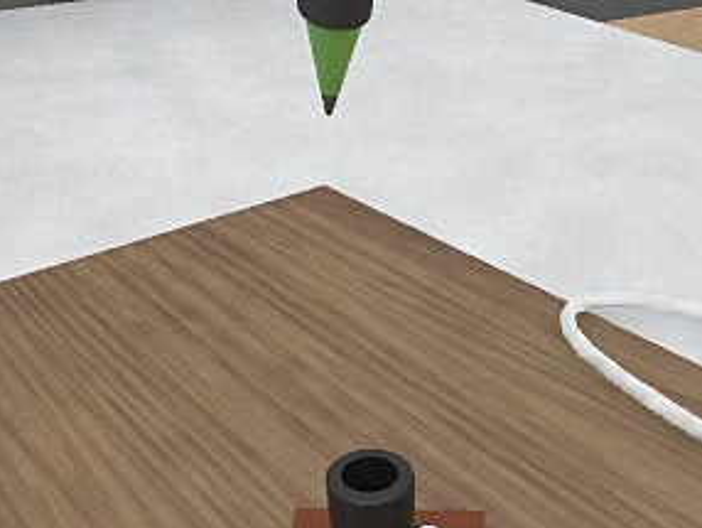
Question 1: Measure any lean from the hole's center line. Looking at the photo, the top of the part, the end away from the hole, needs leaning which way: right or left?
left
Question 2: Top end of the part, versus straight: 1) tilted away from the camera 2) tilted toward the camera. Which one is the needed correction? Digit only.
1
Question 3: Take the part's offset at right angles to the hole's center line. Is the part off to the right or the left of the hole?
It's off to the left.
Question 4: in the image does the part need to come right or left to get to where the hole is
right
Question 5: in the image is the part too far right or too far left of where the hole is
too far left
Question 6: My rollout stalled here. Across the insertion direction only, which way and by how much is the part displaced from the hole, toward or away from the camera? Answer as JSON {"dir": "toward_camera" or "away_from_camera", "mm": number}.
{"dir": "away_from_camera", "mm": 4}
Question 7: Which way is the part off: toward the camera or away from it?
Away from the camera, 4 mm.
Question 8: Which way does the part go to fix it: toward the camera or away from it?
Toward the camera, 4 mm.
